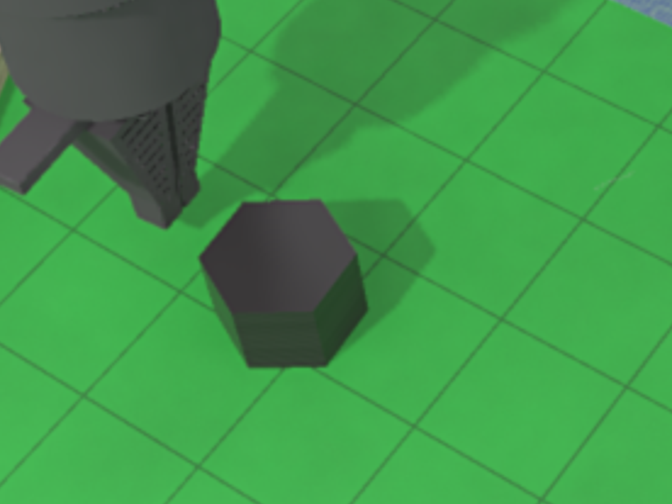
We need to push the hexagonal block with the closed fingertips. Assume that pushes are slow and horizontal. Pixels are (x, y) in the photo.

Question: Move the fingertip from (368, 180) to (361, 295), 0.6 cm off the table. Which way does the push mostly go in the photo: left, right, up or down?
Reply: down

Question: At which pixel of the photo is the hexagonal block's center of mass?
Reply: (284, 284)

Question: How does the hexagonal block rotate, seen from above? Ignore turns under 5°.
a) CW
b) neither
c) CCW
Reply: a
